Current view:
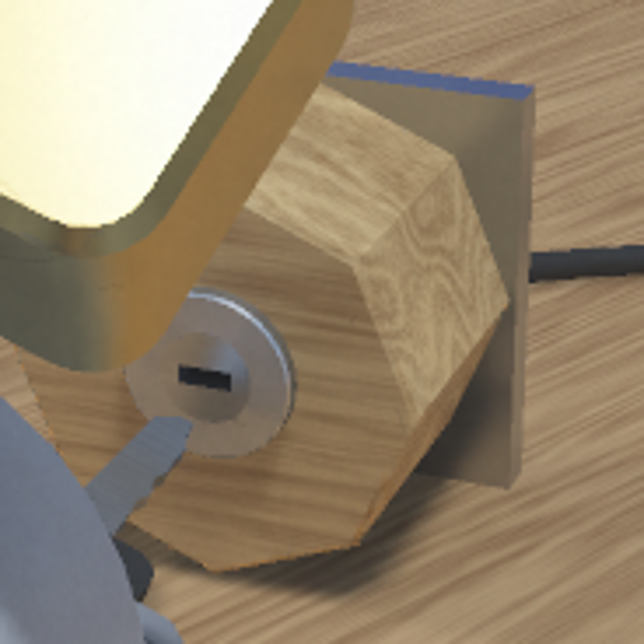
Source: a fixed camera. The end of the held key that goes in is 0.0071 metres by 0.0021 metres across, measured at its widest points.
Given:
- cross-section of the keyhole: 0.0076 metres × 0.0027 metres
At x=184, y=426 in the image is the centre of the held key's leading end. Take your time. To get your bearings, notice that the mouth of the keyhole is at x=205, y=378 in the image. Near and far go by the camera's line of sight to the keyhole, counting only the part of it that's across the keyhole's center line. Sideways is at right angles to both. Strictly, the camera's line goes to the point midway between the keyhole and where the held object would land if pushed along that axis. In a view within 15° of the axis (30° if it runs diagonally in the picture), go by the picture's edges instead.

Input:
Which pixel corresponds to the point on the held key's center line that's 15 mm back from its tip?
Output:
x=135, y=477

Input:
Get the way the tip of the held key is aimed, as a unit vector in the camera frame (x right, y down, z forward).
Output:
[0.35, -0.39, 0.85]

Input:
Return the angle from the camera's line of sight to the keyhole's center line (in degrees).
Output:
35

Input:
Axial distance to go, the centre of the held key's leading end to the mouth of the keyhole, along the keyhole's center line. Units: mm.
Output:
6.5 mm

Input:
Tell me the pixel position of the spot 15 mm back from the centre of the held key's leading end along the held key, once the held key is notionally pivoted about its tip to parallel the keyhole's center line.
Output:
x=135, y=477

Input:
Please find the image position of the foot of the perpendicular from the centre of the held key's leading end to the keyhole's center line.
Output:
x=185, y=398

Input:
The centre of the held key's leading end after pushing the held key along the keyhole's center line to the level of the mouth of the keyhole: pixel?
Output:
x=204, y=405

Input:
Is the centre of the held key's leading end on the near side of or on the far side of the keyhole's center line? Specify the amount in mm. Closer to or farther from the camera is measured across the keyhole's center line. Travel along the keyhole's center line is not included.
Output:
3.3 mm to the far side

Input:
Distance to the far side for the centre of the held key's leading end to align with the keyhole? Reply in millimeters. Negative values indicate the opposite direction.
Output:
-3.3

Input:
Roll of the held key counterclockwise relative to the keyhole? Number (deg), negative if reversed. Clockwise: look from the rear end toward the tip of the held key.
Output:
-22

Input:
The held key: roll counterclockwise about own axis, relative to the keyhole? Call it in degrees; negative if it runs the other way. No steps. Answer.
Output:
-22

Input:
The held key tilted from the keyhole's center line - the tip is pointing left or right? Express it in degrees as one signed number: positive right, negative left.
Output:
0
